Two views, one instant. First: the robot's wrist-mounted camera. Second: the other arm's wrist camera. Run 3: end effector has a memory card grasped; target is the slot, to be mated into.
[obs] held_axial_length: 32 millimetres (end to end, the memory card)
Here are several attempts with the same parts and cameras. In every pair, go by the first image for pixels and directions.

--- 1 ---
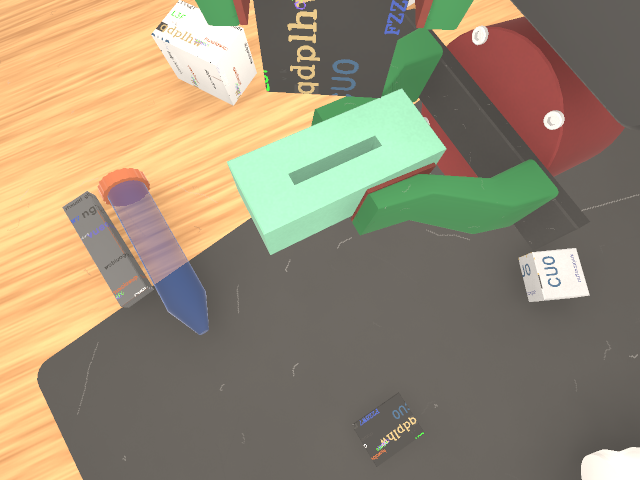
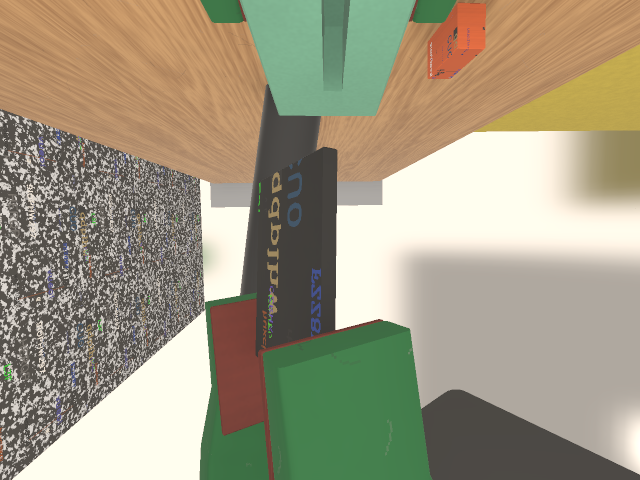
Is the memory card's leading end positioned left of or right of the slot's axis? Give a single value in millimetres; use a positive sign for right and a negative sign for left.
-4.4
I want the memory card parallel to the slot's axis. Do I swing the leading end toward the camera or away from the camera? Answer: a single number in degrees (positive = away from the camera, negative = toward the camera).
0
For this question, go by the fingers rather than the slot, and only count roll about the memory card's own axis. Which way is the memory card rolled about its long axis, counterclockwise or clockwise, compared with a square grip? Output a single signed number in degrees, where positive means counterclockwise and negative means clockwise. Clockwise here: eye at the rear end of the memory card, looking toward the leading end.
0
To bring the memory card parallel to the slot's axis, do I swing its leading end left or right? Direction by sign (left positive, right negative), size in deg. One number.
0
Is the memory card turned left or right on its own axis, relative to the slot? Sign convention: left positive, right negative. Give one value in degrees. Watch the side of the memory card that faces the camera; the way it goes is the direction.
30

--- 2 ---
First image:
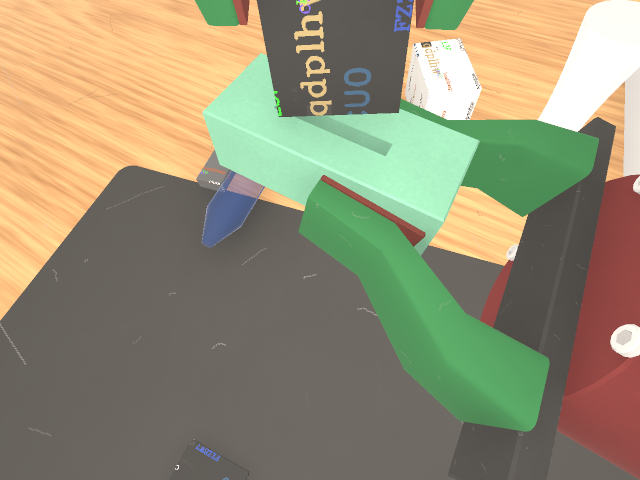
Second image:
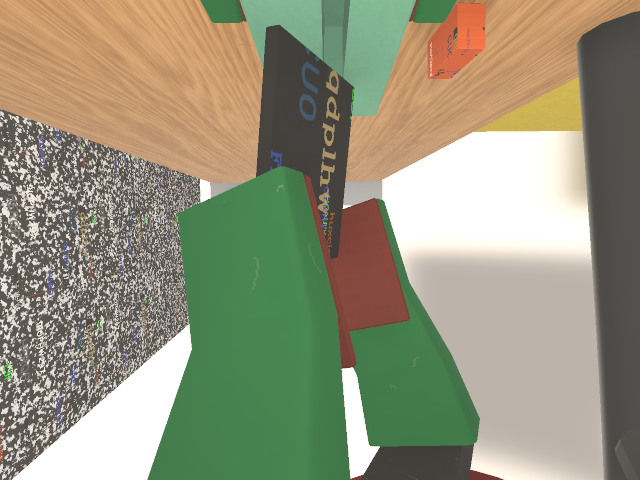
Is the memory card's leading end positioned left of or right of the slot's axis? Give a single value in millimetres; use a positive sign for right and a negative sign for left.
1.0
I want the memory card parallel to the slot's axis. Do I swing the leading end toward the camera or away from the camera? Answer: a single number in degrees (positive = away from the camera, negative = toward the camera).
8
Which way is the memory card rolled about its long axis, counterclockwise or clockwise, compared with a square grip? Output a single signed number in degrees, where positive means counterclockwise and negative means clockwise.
0
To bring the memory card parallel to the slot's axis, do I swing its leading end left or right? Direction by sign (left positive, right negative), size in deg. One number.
7
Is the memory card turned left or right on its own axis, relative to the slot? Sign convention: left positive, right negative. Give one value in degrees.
-27

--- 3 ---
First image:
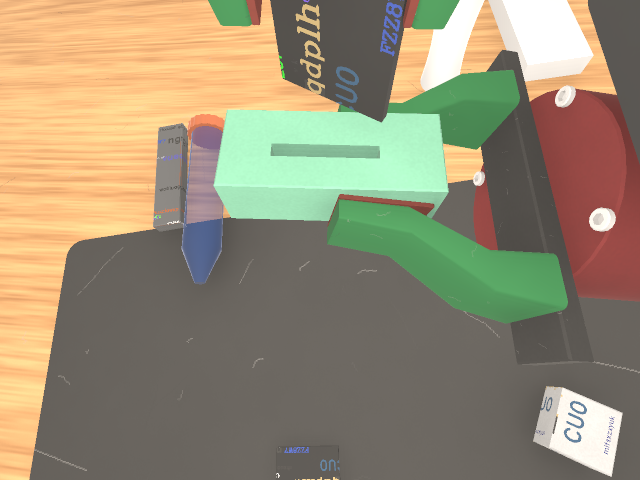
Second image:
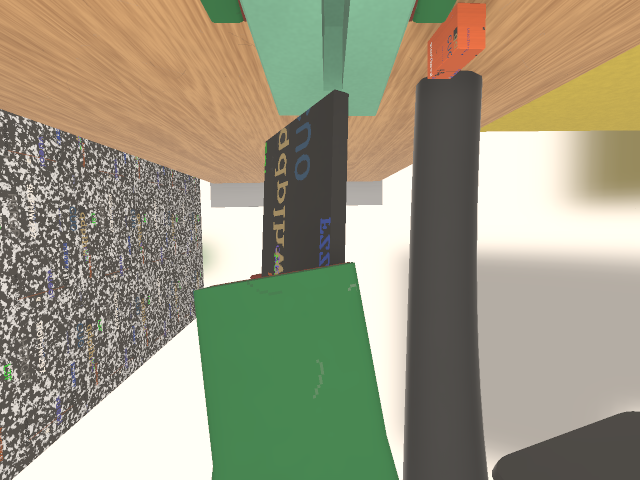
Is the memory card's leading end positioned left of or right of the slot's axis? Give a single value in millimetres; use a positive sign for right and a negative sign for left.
1.4
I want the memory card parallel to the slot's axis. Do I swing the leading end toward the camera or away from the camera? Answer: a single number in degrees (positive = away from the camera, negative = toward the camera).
1
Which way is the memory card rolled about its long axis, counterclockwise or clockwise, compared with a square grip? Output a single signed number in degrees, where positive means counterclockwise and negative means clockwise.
-30
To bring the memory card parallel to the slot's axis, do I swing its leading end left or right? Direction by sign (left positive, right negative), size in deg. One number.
1
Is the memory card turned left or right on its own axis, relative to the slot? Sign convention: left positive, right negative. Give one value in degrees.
30

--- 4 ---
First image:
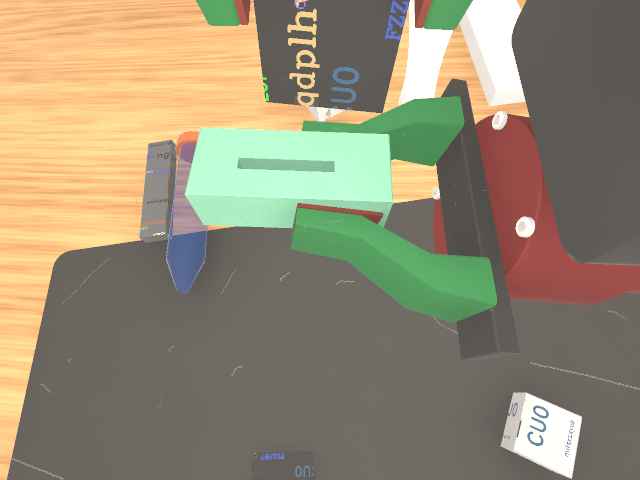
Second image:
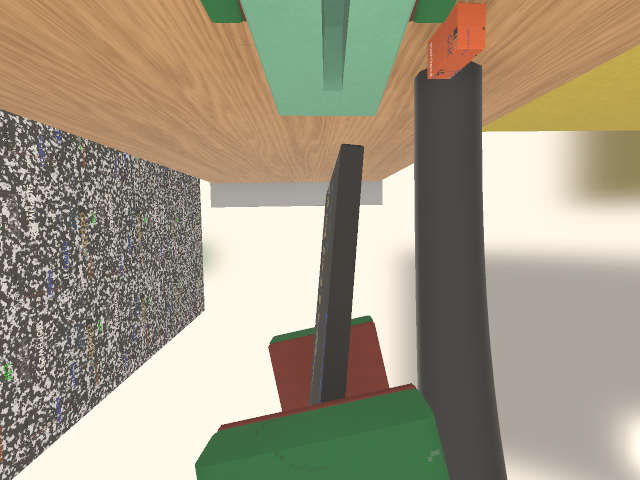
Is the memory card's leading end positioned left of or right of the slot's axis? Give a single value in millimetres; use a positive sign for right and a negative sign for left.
9.5
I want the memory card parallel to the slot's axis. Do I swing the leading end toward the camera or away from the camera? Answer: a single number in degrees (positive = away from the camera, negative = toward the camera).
4
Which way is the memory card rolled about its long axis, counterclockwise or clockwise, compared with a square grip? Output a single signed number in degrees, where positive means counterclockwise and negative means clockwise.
-3
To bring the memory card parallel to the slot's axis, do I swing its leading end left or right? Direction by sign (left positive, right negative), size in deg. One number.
-2
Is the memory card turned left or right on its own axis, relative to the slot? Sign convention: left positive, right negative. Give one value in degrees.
3
